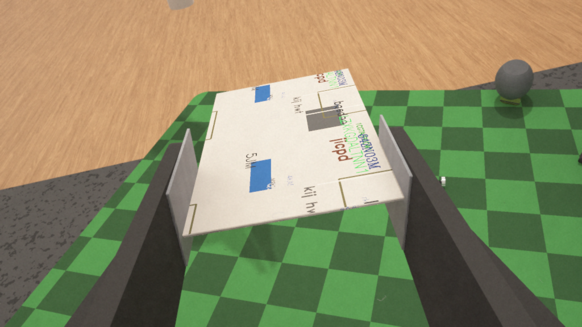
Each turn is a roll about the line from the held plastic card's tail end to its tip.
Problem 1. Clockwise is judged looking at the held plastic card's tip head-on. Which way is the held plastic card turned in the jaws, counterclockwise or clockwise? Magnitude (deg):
Clockwise, 7°
